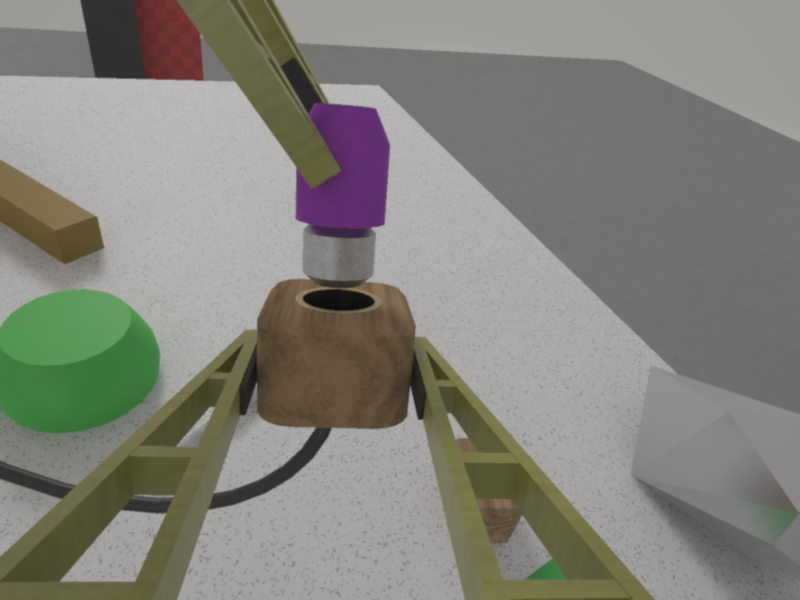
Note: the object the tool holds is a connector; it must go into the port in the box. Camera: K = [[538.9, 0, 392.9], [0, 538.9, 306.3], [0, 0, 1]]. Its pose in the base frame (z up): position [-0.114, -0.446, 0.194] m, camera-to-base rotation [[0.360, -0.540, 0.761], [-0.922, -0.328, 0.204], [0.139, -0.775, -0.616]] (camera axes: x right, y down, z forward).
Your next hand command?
Shift the connector 1 mm away from the viewer. Then guide it straight in.
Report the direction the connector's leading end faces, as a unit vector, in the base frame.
[-0.31, -0.18, -0.93]
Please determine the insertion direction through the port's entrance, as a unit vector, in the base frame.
[-0.30, -0.18, -0.94]
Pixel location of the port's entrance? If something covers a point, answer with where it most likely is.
[338, 299]
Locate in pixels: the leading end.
[337, 281]
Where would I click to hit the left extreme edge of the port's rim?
[302, 297]
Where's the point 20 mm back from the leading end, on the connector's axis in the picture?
[341, 192]
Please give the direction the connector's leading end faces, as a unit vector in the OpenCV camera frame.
[-0.07, 0.95, 0.30]
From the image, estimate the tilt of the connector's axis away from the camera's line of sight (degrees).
75 degrees
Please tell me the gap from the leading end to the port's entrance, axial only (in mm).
5 mm
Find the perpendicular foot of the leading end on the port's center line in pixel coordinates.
[339, 280]
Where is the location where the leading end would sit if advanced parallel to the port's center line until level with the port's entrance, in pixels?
[336, 301]
